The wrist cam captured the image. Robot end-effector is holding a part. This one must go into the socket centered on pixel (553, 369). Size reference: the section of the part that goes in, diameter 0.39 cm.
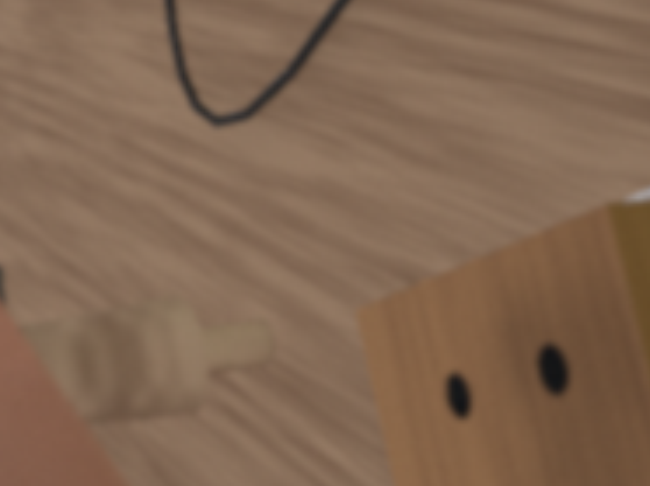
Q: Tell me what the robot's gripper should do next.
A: Shift the part 5.8 mm toward the bottom of the picture and 8.4 mm nearer to the camera. Then push it straight in.

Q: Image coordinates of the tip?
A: (265, 342)

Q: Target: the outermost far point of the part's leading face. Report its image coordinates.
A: (255, 344)

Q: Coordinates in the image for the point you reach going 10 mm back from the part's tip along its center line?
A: (151, 359)

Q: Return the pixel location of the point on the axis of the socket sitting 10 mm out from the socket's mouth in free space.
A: (441, 388)

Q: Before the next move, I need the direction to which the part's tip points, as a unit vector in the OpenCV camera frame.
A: [0.96, -0.13, 0.24]

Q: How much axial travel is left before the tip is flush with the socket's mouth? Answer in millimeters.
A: 20.2 mm

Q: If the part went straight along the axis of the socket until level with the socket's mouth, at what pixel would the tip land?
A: (483, 308)
